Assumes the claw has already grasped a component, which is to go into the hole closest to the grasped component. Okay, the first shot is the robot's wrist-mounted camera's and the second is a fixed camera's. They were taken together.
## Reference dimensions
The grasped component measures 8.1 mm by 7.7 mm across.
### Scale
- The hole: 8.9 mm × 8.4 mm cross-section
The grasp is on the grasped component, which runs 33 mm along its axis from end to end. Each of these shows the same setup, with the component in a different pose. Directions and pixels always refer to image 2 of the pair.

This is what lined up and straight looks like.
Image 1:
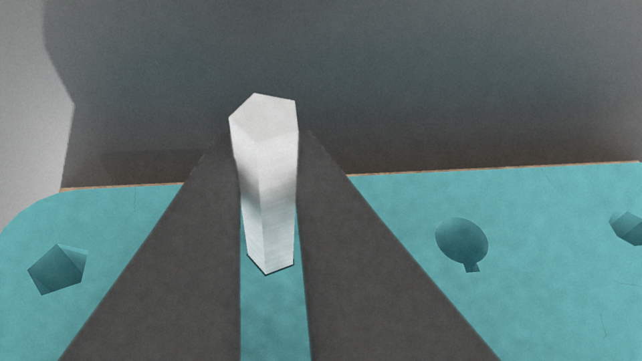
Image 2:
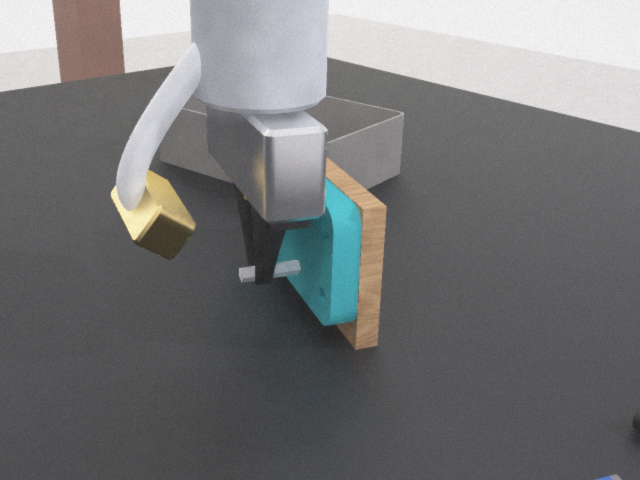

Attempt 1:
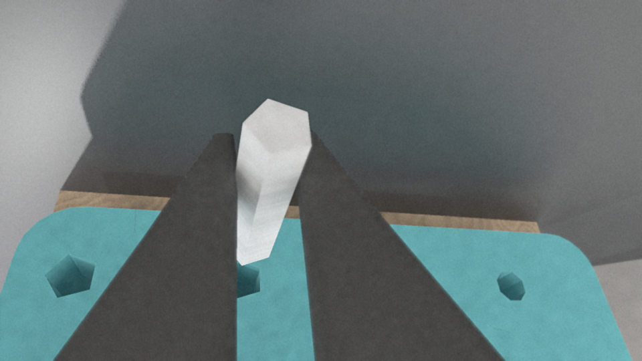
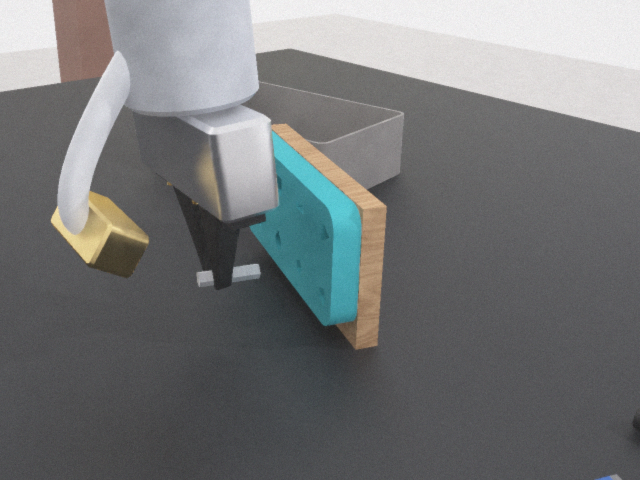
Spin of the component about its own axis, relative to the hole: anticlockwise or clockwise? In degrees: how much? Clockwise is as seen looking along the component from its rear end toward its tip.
Anticlockwise, 2°
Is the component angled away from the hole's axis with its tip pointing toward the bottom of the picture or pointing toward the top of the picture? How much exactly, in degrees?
0°

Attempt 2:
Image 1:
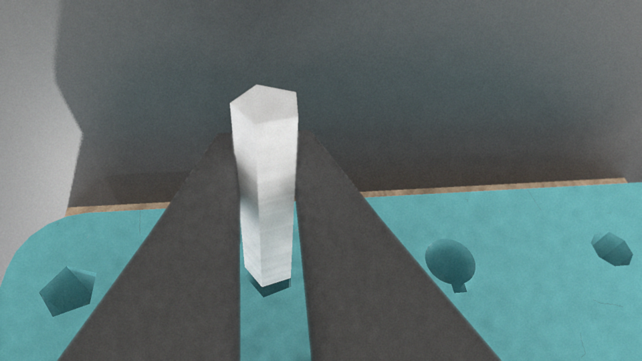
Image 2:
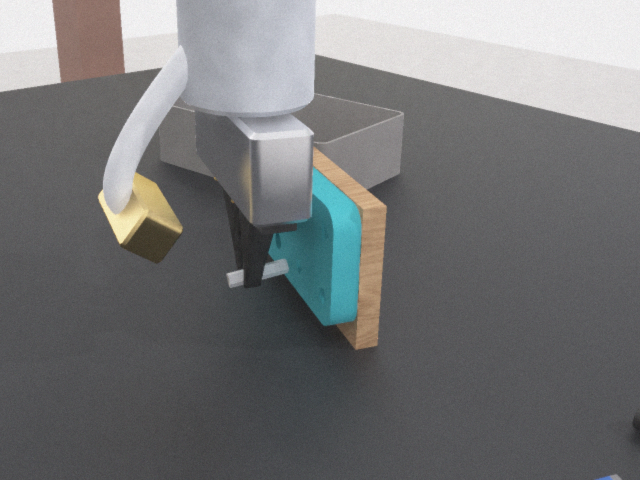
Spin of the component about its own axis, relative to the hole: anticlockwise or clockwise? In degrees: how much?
Clockwise, 2°
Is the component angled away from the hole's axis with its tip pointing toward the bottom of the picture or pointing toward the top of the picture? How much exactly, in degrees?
Up, 6°

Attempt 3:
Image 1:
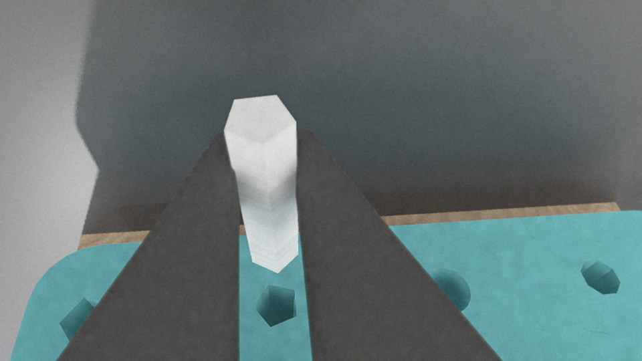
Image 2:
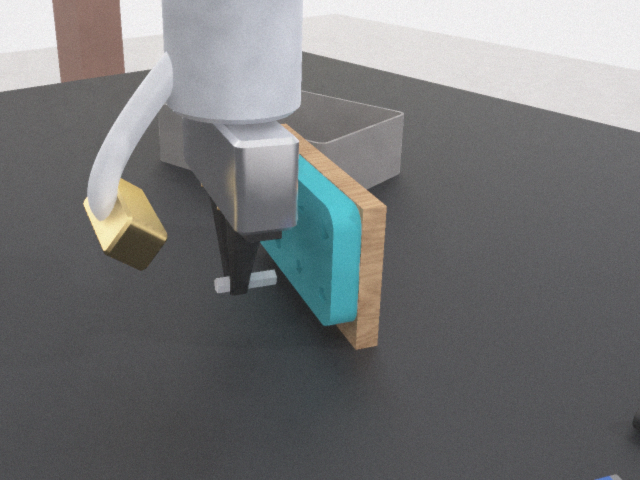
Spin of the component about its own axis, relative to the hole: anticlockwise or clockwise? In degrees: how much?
Anticlockwise, 23°
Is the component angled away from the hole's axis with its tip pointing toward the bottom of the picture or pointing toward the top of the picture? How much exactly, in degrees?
0°
